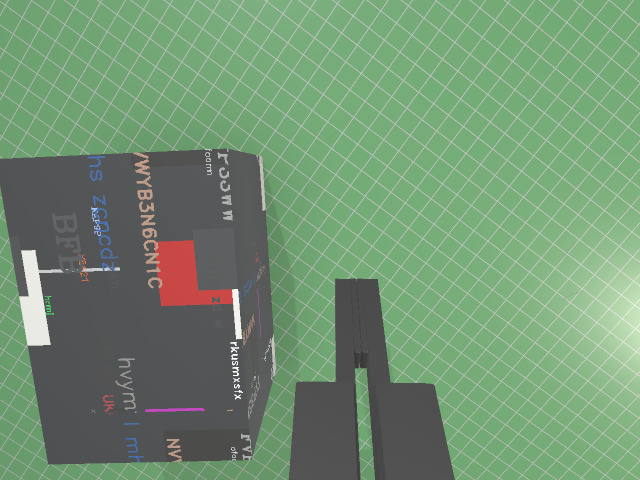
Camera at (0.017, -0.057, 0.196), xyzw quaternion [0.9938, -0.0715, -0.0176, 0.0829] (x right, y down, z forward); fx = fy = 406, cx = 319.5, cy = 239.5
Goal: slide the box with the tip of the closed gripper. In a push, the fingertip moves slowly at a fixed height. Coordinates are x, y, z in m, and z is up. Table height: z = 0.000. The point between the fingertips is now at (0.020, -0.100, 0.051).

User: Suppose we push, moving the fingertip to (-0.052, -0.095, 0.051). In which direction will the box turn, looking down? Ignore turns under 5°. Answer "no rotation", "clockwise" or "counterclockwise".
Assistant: no rotation

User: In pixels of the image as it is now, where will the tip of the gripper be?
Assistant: (161, 300)

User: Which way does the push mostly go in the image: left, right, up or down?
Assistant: left

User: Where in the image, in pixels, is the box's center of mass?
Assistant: (169, 289)

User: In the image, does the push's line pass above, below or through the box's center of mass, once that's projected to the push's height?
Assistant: Through it

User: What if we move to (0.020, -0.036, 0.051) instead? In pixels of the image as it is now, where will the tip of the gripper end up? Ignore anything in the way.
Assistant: (331, 106)

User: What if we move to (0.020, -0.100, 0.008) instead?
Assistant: (349, 260)

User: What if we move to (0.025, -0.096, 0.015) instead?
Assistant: (359, 254)

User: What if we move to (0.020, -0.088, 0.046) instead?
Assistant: (350, 250)

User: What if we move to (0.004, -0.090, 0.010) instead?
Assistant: (312, 245)

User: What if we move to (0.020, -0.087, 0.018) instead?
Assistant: (347, 237)
